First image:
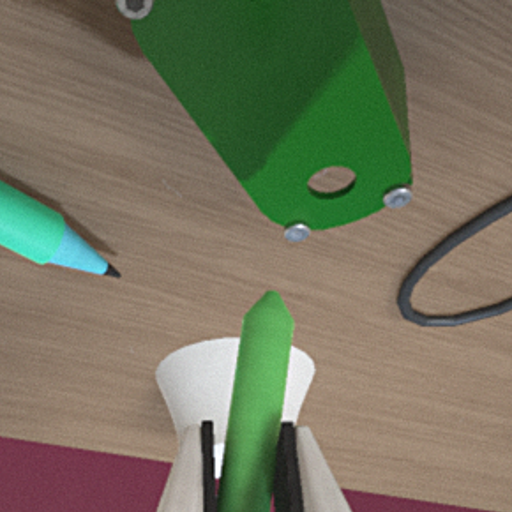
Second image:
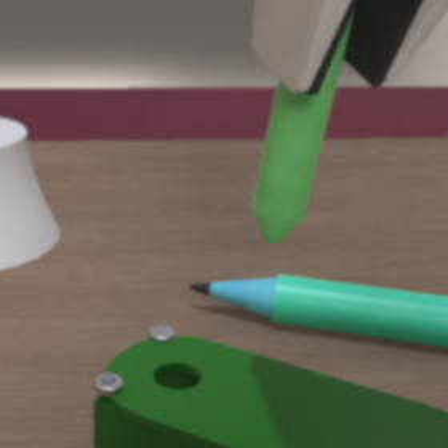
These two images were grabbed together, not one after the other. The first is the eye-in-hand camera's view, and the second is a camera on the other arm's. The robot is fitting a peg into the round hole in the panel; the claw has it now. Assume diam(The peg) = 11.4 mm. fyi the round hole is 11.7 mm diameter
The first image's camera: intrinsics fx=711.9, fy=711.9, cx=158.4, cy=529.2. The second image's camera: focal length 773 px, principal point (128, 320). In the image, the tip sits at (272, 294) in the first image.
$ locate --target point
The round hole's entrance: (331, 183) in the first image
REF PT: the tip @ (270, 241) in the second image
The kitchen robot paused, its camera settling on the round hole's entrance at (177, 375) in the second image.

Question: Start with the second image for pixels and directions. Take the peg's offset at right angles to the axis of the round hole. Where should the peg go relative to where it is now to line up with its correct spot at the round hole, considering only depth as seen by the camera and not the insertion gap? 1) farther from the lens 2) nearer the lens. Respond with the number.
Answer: 2

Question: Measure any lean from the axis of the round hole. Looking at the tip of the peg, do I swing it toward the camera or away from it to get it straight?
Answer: Away

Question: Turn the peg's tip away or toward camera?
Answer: away

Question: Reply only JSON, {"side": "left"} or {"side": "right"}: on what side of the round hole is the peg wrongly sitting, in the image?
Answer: {"side": "right"}

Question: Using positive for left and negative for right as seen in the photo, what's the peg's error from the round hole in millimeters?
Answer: -19 mm

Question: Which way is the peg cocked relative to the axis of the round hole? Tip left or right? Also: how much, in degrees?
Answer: Left, 6°
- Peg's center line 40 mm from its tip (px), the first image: (248, 464)
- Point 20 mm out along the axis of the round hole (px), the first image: (335, 256)
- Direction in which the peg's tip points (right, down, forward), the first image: [0.16, -0.96, 0.21]
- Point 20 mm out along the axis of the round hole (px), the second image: (181, 302)
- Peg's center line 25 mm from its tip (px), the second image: (297, 126)
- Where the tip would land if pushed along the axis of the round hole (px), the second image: (255, 376)
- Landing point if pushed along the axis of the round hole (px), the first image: (268, 157)

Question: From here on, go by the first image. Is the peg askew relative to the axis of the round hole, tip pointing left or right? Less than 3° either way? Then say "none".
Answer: Right

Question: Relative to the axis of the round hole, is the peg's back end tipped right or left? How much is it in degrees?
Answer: Left, 8°
